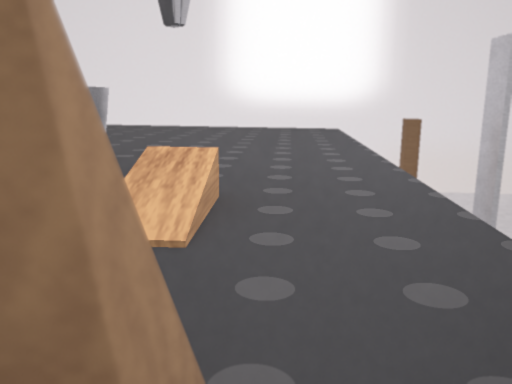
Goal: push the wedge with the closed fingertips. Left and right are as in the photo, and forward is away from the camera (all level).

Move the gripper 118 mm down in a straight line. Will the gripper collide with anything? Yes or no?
No
